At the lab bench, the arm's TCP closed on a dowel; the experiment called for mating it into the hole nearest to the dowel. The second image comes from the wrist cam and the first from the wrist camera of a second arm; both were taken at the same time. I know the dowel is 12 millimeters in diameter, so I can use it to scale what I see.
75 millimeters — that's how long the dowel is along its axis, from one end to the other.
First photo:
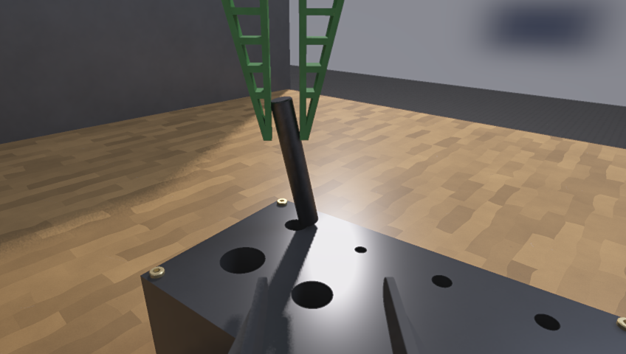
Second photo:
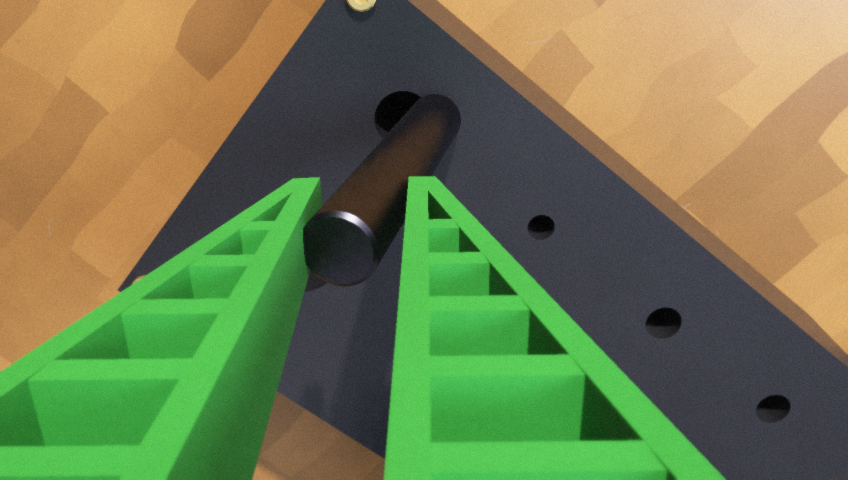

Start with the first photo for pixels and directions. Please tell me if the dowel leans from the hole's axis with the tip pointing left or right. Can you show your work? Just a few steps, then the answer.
Tip at (308, 221)
50 mm back along its center line: (290, 143)
If it were straight, that would be at (309, 141)
The difference has a component of 18.5 px left
At about 1.84 px/mm, that's 18.5 / 1.84 = 10.1 mm
Its back end leans asin(10.1 / 50) = 12° that way, so its tip points right
Answer: right
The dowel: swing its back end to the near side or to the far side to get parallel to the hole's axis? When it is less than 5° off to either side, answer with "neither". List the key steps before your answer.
Tip at (308, 221)
50 mm back along its center line: (290, 143)
If it were straight, that would be at (309, 141)
The difference has a component of 0.4 px to the near side
At about 0.57 px/mm, that's 0.4 / 0.57 = 0.7 mm
Its back end leans asin(0.7 / 50) = 1° that way, so its tip points to the far side
Answer: neither
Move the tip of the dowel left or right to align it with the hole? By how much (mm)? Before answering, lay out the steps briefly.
Tip at (308, 221), hole at (296, 224)
Gap along the axis ≈ 1.7 mm
Pushed straight in, it lands at (308, 224)
Its miss has a component of 12.9 px right
Scale that way ≈ 1.68 px/mm
Offset = 12.9 / 1.68 = 7.7 mm
Answer: left, 7.7 mm
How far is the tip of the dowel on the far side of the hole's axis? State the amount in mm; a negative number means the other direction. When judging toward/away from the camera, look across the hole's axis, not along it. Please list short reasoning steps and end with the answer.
The first photo: tip at (308, 221), hole at (296, 224)
The second photo: tip at (436, 118), hole at (403, 119)
Let g be the gap along the axis, d the offset away from the first photo's camera, and s the offset to the right in the first photo
s ≈ 7.7 mm
In the first photo it looks 1.8 mm out along the axis: 0.86 g + 0.5 d - 0.01 s = 1.8
In the second photo it looks -1.1 mm out along the axis: 0.25 g - 0.96 d - 0.09 s = -1.1
Solving: g = 1.7 mm, d = 0.9 mm
Answer: 0.9
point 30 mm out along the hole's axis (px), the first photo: (295, 178)
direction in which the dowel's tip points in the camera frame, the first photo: [0.19, 0.89, 0.40]
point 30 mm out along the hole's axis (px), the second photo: (399, 157)
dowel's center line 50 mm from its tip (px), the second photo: (381, 191)
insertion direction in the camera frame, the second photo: [0.00, -0.40, 0.92]
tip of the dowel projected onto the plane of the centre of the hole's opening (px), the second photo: (436, 116)
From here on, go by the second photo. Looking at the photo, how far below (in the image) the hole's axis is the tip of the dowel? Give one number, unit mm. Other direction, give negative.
-0.7
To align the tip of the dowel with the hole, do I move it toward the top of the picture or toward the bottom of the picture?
down
